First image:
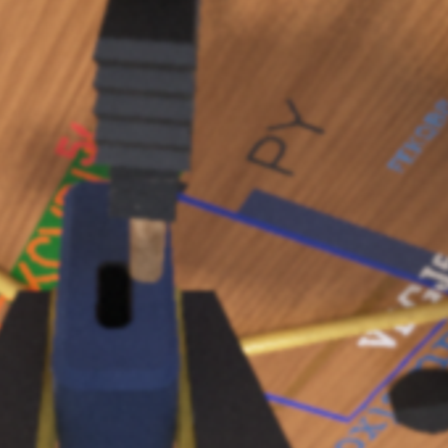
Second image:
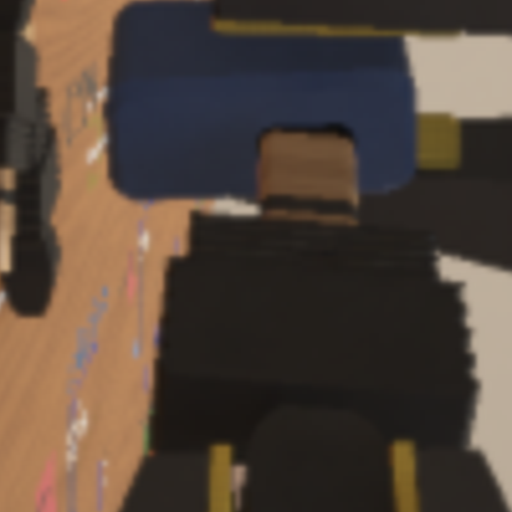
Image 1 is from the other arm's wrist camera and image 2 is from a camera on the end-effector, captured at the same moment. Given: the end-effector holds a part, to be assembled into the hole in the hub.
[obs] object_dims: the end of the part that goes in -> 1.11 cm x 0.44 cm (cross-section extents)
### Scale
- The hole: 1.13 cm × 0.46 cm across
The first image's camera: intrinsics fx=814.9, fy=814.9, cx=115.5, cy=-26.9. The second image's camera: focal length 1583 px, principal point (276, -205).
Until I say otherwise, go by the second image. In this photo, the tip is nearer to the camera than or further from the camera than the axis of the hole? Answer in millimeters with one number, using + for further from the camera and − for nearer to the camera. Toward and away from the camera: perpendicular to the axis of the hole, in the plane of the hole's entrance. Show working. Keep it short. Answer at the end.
The second image: tip at (307, 149), hole at (305, 144)
The first image: tip at (148, 252), hole at (114, 293)
Let g be the gap along the axis, d the offset away from the second image's camera, and s the offset to the right in the second image
s ≈ 0.1 mm
In the second image it looks 0.6 mm out along the axis: 0.56 g + 0.83 d = 0.6
In the first image it looks 5.0 mm across the axis (right is positive): -1.0 d + 0.06 s = 5.0
Solving: g = 8.5 mm, d = -5.0 mm
=> -5.0
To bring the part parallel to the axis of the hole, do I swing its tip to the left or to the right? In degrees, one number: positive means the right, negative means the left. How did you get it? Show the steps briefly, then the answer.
Tip at (307, 149)
50 mm back along its center line: (313, 469)
If it were straight, that would be at (339, 469)
The difference has a component of 25.4 px to the left
At about 11.16 px/mm, that's 25.4 / 11.16 = 2.3 mm
Its rear end leans asin(2.3 / 50) = 3° that way, so its tip points to the right
=> -3
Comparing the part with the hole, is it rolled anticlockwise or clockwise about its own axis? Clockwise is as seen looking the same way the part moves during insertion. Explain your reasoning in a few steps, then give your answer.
Across its tip, its midline runs from (263, 145) to (350, 153)
Matched to the hole, that would run from (262, 150) to (351, 148)
So it's rolled about 7° clockwise
=> Clockwise
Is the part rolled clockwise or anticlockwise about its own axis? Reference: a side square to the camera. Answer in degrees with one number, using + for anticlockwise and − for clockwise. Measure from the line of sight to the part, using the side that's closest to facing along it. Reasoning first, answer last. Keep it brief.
Across its tip, its midline runs from (263, 145) to (350, 153)
Square to the camera, that would run from (262, 150) to (351, 148)
So it's rolled about 7° clockwise
=> -7
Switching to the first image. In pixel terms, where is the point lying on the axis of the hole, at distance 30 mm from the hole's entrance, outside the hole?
(114, 141)
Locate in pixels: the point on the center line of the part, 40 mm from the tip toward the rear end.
(154, 15)
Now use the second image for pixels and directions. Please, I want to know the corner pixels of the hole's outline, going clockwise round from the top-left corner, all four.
(260, 130), (350, 126), (351, 157), (261, 161)
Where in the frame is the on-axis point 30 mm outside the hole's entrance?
(321, 303)
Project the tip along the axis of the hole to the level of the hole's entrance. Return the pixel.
(303, 110)
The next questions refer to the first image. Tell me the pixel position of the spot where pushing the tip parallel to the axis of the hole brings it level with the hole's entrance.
(147, 291)
